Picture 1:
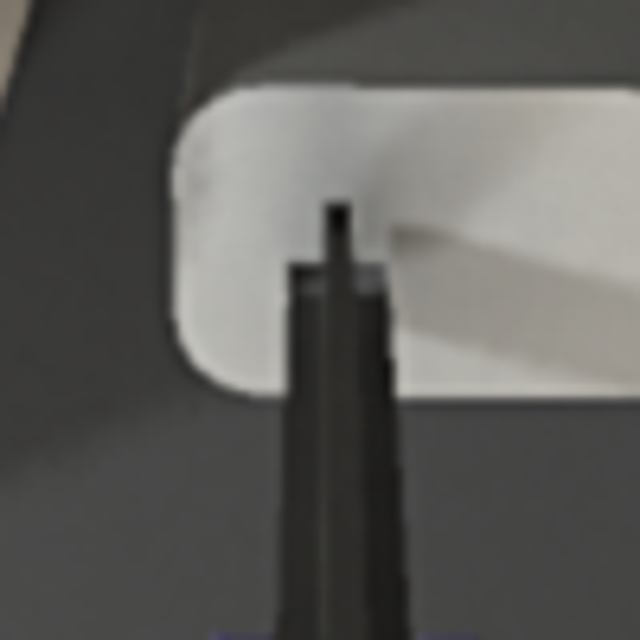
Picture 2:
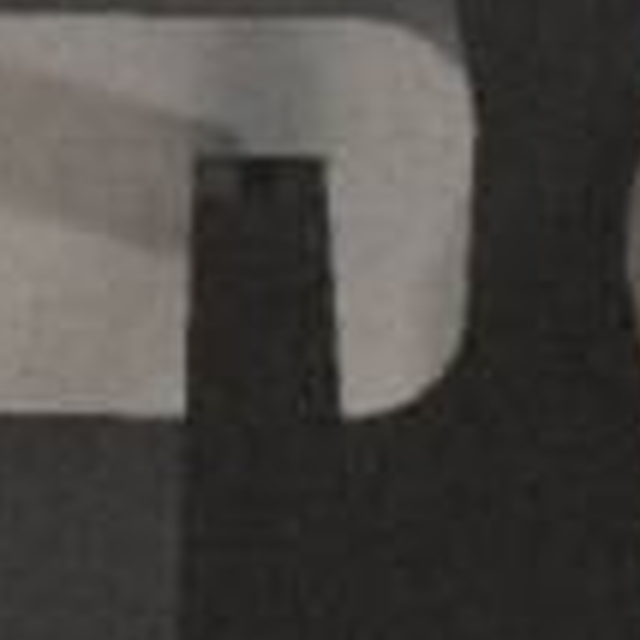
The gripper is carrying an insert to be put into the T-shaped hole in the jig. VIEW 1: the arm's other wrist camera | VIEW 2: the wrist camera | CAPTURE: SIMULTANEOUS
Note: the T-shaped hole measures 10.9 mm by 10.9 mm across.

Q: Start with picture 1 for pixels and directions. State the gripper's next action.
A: It's lined up and straight, so slide it straight in.
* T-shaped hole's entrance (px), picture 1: (338, 251)
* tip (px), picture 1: (339, 278)
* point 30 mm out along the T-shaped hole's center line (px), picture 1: (341, 396)
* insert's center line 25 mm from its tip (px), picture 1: (341, 401)
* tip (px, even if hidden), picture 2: (258, 251)
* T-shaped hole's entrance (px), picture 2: (258, 218)
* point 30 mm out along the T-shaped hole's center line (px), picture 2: (259, 406)
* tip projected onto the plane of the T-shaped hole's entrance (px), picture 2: (258, 217)
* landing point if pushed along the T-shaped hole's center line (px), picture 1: (338, 251)
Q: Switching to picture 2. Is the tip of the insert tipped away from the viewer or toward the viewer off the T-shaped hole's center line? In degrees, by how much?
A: toward, 0.3°
